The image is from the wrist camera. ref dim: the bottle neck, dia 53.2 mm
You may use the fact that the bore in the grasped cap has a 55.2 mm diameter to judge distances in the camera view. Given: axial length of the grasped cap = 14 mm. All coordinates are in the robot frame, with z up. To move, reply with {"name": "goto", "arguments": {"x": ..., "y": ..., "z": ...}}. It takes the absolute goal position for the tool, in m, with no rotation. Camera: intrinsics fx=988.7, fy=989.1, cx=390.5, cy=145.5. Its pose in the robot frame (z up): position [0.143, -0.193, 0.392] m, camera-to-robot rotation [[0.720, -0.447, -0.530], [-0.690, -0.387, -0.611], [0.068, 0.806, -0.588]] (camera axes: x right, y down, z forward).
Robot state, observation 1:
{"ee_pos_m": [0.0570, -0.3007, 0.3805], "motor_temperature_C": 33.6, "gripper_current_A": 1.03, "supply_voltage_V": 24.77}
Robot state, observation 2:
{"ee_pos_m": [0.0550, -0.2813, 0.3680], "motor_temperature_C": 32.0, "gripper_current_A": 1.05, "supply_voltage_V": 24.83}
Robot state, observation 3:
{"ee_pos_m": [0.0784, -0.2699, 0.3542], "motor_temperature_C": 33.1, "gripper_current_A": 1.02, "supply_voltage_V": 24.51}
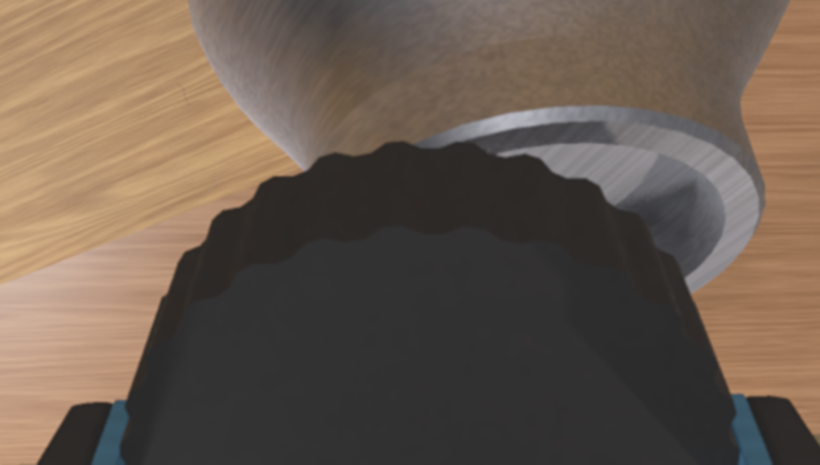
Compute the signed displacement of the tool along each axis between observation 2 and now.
[0.0234, 0.0114, -0.0138]
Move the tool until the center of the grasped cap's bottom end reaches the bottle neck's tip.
{"name": "goto", "arguments": {"x": 0.0893, "y": -0.2799, "z": 0.3397}}
